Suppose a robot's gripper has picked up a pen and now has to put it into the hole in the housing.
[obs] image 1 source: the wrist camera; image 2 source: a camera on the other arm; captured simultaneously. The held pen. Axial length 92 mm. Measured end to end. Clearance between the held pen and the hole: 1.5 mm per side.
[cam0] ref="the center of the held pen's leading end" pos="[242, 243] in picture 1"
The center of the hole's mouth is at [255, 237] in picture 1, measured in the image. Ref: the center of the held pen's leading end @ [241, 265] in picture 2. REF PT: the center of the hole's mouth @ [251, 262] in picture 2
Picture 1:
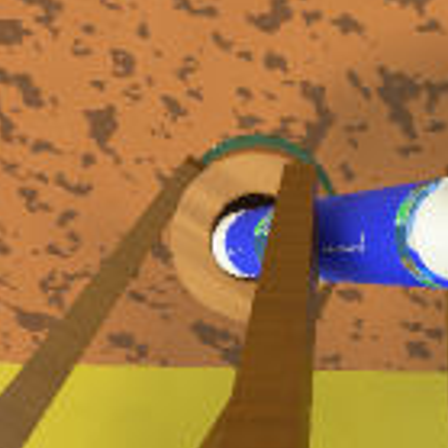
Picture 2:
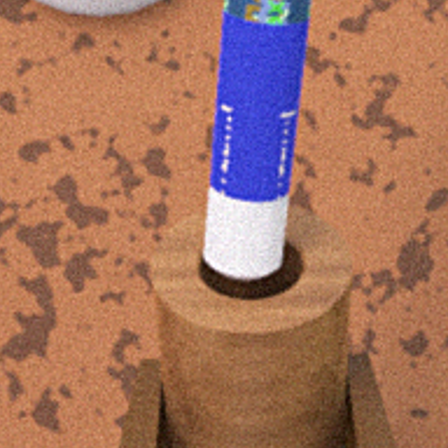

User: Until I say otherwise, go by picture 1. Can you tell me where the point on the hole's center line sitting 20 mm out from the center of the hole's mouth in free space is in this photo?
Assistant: [254, 254]

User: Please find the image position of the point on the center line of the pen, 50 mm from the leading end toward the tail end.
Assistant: [344, 238]

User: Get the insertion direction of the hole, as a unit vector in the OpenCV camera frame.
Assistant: [-0.06, 0.06, 1.00]

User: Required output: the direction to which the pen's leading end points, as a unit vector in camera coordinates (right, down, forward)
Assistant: [-0.27, 0.17, 0.95]

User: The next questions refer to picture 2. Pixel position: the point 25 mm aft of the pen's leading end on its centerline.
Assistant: [264, 31]

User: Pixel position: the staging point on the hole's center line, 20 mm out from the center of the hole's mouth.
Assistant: [246, 100]

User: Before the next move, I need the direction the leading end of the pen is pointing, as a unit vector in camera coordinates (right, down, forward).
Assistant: [-0.09, 0.89, 0.45]

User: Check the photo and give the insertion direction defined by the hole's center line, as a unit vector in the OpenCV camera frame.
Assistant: [0.02, 0.78, 0.63]

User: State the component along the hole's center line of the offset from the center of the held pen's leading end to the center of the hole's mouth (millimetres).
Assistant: 1 mm

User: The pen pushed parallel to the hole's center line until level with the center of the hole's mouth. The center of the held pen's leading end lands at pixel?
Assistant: [242, 271]

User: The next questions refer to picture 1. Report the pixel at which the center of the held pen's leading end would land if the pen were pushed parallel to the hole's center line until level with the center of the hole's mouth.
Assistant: [242, 242]

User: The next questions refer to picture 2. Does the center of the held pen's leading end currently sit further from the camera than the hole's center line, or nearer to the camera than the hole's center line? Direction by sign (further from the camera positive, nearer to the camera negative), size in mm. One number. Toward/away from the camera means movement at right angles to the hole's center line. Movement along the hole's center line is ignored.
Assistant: -1

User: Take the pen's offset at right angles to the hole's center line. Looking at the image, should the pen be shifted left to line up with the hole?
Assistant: No

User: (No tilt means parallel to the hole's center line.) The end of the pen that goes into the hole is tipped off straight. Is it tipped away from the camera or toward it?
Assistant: toward
